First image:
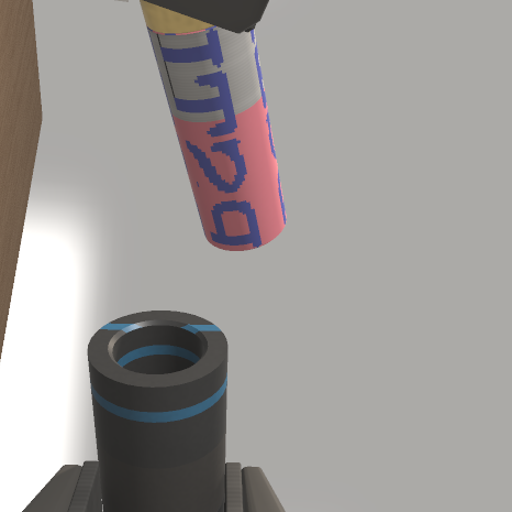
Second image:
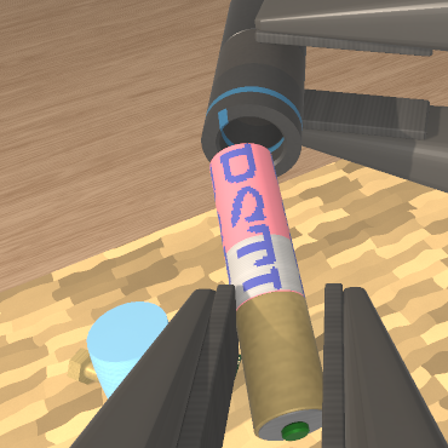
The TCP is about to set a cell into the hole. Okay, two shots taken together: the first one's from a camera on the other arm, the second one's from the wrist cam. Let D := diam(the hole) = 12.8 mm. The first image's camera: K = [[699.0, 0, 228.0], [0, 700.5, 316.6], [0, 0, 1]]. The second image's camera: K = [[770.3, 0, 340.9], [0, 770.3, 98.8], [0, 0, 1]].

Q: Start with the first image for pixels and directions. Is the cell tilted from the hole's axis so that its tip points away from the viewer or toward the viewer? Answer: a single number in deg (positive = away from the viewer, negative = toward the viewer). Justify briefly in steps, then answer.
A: If it were straight, the cell would be seen about 67° from end-on
It's seen about 53° from end-on
Its rear end leans 67 - 53 = 14° toward the viewer, so its tip points away from the viewer
So: 14

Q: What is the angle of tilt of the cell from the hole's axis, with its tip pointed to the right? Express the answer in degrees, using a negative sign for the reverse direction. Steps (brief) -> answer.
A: Tip at x=245, y=226
20 mm back along its center line: x=212, y=77
If it were straight, that would be at x=251, y=60
The difference has a component of 40.7 px to the left
At about 9.17 px/mm, that's 40.7 / 9.17 = 4.4 mm
Its rear end leans asin(4.4 / 20) = 13° that way, so its tip points to the right
So: 13

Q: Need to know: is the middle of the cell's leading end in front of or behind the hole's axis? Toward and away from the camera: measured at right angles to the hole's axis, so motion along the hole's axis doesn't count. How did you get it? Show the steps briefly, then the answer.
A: The first image: tip at x=245, y=226, hole at x=158, y=345
The second image: tip at x=240, y=161, hole at x=251, y=144
Let g be the gap along the axis, d the offset away from the first image's camera, and s the offset to the right in the first image
s ≈ 11.6 mm
In the first image it looks 14.5 mm out along the axis: 0.84 g + 0.54 d - 0.04 s = 14.5
In the second image it looks -1.4 mm across the axis (right is positive): -0.98 d - 0.2 s = -1.4
Solving: g = 18.4 mm, d = -0.9 mm
So: In front
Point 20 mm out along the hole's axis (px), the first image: x=153, y=211
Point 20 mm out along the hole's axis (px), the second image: x=242, y=217
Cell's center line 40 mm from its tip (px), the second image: x=288, y=396
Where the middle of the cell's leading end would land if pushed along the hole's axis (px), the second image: x=250, y=96
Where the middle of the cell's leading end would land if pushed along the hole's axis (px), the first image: x=241, y=349

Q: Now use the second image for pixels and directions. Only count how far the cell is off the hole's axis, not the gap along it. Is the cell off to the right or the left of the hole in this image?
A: The left

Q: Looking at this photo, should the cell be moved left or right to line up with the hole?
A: It should be moved right.
